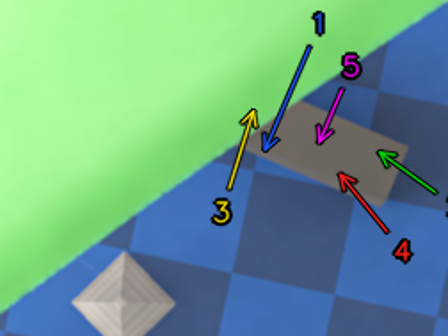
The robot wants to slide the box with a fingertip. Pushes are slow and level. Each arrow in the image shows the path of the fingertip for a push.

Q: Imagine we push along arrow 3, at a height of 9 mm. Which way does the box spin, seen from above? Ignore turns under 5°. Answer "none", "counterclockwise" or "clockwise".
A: clockwise
